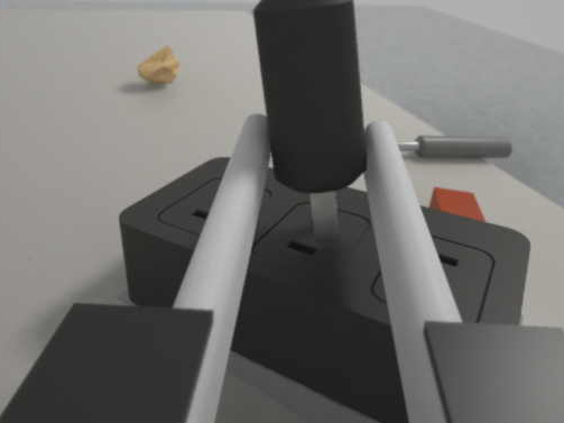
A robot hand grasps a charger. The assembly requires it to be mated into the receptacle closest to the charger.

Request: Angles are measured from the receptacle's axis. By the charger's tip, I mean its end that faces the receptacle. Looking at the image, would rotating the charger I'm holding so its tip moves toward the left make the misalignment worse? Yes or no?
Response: No
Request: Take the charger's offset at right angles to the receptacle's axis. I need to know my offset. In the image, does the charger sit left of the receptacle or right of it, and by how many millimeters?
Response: Right of it, 4 mm
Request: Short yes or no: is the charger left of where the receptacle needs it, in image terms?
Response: No
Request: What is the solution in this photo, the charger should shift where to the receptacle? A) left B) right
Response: A
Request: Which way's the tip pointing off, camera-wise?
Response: Toward the camera.
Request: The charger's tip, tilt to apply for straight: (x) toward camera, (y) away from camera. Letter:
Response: y
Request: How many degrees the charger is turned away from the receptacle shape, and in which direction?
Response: 27.8° counterclockwise
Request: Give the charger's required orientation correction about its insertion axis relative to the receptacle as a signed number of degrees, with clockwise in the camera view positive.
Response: 27.8°
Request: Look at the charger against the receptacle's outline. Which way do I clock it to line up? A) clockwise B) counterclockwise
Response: A
